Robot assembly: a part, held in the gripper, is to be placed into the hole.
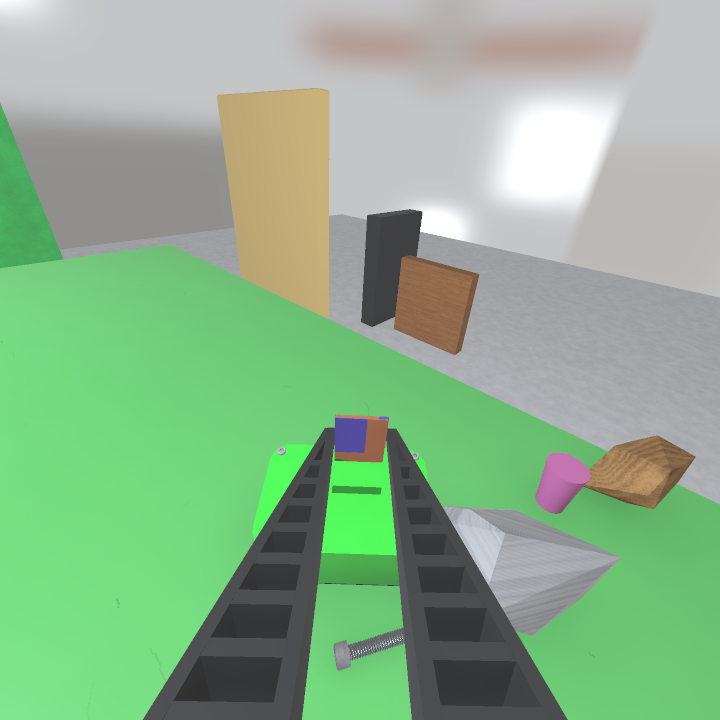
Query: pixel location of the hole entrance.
(357, 490)

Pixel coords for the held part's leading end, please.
(358, 460)

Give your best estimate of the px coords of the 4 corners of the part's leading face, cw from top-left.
(334, 457), (382, 459), (382, 462), (334, 461)

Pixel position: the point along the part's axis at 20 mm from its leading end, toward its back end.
(360, 434)

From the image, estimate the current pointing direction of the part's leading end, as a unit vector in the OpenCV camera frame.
[-0.05, 0.78, 0.62]

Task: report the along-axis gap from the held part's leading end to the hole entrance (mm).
17.6

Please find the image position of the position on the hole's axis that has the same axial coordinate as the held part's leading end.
(358, 470)

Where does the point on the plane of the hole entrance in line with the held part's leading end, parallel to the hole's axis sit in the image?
(357, 479)

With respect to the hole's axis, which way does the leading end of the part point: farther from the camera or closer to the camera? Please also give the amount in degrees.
0°

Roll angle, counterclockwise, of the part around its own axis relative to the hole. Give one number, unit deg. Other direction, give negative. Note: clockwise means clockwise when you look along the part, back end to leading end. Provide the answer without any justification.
0

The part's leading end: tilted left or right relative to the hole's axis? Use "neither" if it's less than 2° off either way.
neither

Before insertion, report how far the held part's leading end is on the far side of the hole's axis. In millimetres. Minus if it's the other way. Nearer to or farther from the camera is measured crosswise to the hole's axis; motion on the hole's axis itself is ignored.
5.9

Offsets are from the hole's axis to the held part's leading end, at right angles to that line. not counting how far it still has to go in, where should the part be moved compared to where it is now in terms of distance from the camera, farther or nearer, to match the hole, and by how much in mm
nearer, 5.9 mm

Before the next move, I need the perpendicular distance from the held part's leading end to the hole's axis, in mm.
5.9
